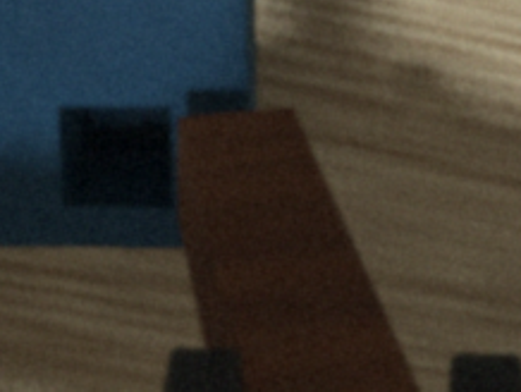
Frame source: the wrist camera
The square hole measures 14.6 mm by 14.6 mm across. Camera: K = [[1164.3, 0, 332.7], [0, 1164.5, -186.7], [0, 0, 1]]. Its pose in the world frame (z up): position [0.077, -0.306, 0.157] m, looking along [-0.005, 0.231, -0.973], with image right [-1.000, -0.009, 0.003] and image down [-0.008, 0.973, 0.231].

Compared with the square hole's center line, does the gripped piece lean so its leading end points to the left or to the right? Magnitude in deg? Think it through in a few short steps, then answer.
Leading end at (235, 164)
30 mm back along its center line: (284, 318)
If it were straight, that would be at (211, 324)
The difference has a component of 70.3 px to the right
At about 10.1 px/mm, that's 70.3 / 10.1 = 7.0 mm
Its tail end leans asin(7.0 / 30) = 13° that way, so its leading end points to the left
Final answer: 13° left
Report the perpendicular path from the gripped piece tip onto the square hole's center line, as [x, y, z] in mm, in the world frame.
[16.3, 3.8, 0.0]
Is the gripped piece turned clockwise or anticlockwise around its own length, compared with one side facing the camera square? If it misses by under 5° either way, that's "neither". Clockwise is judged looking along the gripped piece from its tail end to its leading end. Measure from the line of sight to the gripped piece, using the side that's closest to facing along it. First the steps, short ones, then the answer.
Across its leading end, its midline runs from (178, 170) to (291, 158)
Square to the camera, that would run from (180, 184) to (289, 144)
So it's rolled about 16° clockwise
Final answer: Clockwise
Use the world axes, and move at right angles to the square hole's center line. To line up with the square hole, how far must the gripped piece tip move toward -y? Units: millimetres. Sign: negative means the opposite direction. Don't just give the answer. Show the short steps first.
Move to the right ≈ -14.9 mm, along [-0.97, 0.24, 0.00]
Move away from the viewer ≈ 7.6 mm, along [0.24, 0.97, 0.00]
y: -14.9 × 0.24 + 7.6 × 0.97 = 3.8 mm
Final answer: -3.8
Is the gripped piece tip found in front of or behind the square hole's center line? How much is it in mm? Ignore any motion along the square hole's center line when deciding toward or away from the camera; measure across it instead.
7.6 mm in front
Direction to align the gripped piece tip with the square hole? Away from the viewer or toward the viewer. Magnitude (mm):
7.6 mm away
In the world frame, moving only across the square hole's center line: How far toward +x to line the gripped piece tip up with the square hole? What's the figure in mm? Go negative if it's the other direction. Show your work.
Move to the right ≈ -14.9 mm, along [-0.97, 0.24, 0.00]
Move away from the viewer ≈ 7.6 mm, along [0.24, 0.97, 0.00]
x: -14.9 × -0.97 + 7.6 × 0.24 = 16.3 mm
Final answer: 16.3
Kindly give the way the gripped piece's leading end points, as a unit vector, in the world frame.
[0.24, 0.00, -0.97]
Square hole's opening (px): (116, 157)
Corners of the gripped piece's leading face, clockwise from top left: (178, 117), (292, 106), (290, 209), (178, 222)
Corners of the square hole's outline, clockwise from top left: (57, 106), (170, 106), (173, 207), (62, 206)
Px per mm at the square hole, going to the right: 7.7
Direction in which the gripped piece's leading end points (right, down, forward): [-0.24, -0.23, 0.94]
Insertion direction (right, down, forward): [0.00, -0.23, 0.97]
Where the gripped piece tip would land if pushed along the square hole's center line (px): (240, 131)
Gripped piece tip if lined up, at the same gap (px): (104, 191)
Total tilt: 14°
